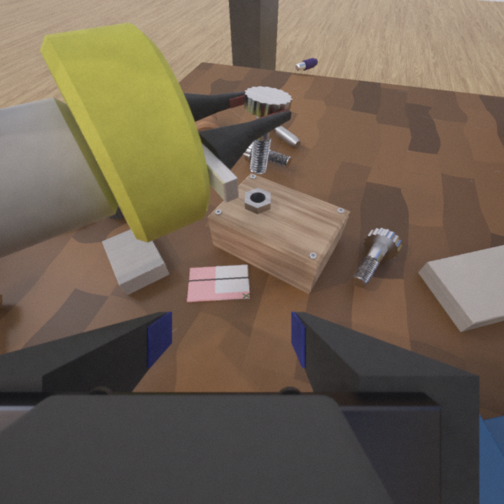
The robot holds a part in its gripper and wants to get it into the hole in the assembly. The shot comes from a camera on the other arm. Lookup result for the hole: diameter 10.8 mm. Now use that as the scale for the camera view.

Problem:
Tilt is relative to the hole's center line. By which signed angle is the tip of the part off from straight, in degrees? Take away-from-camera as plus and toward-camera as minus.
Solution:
-5.4°
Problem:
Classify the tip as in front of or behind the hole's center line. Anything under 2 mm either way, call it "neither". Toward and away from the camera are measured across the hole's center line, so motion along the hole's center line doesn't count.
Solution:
neither
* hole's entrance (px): [257, 197]
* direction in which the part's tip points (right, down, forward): [-0.11, 0.67, 0.74]
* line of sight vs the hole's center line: 48.1°
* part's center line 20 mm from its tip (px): [262, 138]
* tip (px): [257, 170]
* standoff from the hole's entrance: 22.2 mm
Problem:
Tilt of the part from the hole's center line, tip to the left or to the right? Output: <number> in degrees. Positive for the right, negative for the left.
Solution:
-7.1
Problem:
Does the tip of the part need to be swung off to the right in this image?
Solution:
Yes.
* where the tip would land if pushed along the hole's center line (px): [257, 197]
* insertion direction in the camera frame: [0.02, 0.60, 0.80]
